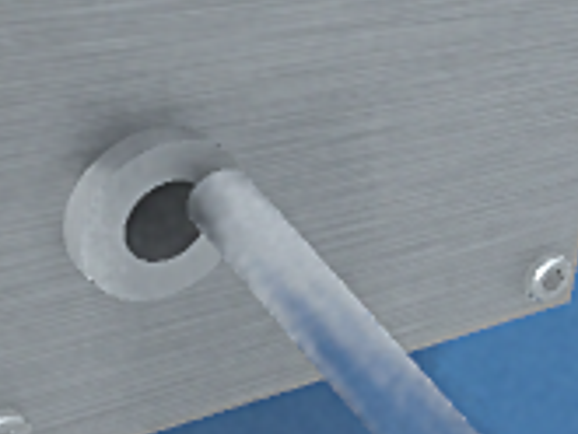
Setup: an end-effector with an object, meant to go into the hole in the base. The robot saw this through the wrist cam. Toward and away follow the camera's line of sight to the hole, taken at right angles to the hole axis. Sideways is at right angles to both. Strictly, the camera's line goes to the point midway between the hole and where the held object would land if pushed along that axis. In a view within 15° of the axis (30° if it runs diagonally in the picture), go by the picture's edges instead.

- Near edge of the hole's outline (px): (140, 198)
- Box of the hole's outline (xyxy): [124, 180, 209, 261]
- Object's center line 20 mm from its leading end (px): (327, 321)

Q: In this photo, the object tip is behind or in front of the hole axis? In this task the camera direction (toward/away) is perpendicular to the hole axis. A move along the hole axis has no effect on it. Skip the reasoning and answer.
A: Behind
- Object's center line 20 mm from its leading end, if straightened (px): (344, 302)
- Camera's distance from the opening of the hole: 16.7 cm
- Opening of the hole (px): (167, 221)
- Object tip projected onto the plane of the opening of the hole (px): (211, 191)
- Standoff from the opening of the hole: 1.5 mm
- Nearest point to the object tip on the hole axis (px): (176, 228)

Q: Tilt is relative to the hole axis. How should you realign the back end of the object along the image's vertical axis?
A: Tilt it up
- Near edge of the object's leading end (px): (200, 181)
